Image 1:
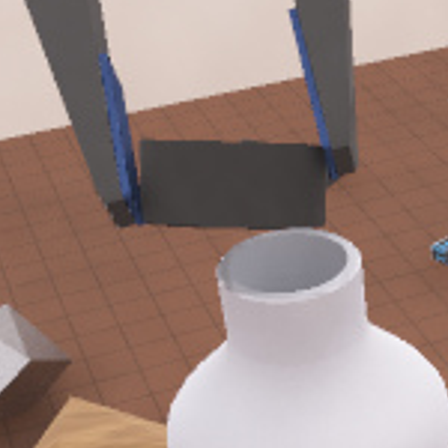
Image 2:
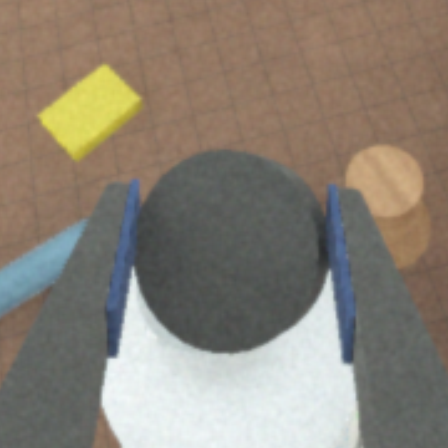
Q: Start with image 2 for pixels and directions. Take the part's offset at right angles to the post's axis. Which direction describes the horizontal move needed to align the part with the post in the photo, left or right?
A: Left

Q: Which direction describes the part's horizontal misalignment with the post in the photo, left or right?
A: Right

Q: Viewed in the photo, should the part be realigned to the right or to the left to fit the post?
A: Left

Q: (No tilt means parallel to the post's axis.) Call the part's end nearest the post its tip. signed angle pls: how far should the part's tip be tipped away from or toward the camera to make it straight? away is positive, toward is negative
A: -21°

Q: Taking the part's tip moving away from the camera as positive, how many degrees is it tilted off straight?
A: 21°

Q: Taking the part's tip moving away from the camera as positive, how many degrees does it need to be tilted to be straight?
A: -21°

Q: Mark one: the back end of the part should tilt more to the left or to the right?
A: right

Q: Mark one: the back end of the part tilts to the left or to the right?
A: left

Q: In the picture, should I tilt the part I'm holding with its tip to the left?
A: Yes
